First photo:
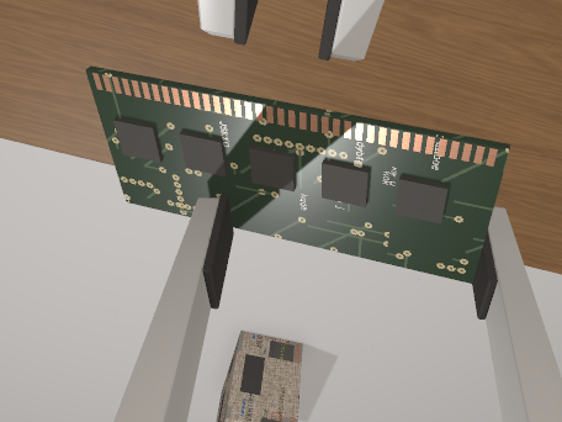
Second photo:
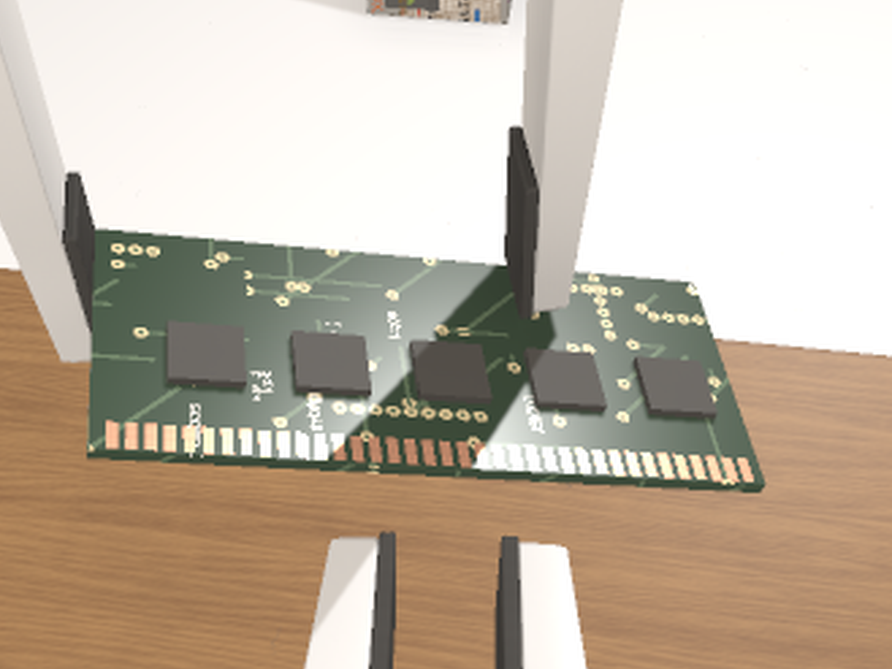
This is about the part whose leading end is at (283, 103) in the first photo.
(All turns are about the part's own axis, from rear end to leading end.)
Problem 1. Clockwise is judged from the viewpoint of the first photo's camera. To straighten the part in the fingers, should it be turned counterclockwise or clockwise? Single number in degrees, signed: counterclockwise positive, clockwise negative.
+14.4

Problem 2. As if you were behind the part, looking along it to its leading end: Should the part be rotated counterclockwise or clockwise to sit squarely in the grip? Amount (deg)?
14.4° clockwise

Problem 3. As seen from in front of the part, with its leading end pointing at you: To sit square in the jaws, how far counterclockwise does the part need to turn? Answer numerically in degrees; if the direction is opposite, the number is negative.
+14.4

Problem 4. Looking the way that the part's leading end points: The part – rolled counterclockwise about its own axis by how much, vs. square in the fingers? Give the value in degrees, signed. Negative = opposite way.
+14.4
